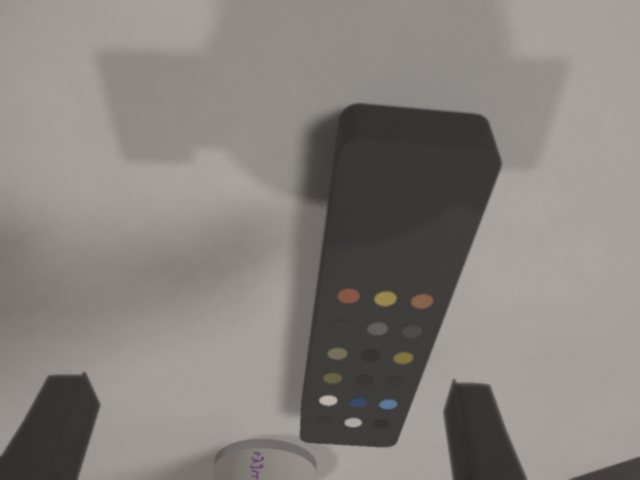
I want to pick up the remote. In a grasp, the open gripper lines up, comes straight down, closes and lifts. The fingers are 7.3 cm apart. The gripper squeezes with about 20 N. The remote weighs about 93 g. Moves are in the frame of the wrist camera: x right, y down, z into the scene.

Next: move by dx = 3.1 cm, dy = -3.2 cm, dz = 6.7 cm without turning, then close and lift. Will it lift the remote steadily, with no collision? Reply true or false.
true
